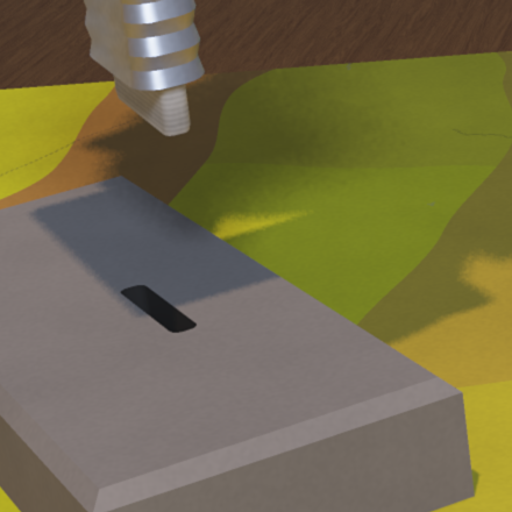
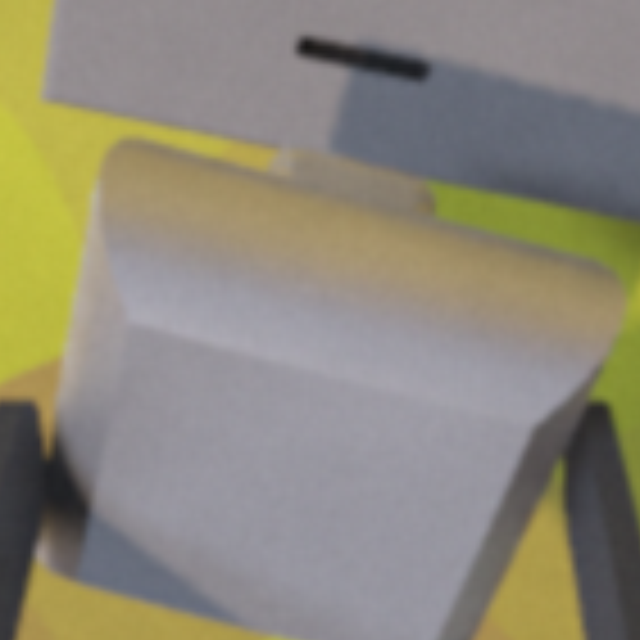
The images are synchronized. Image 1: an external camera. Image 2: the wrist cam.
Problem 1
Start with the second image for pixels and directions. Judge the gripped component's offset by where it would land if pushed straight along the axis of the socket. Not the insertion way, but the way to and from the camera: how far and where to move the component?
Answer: 4.0 mm closer to the camera

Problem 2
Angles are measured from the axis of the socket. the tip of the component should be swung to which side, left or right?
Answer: left

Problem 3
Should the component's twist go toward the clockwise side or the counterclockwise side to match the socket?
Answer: counterclockwise

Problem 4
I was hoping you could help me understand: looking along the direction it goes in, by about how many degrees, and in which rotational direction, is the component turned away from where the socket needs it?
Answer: 1.8° clockwise

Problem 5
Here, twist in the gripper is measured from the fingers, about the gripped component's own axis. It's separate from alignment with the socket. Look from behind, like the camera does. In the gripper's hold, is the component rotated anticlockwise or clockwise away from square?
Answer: It's rotated clockwise by 14.4 degrees.
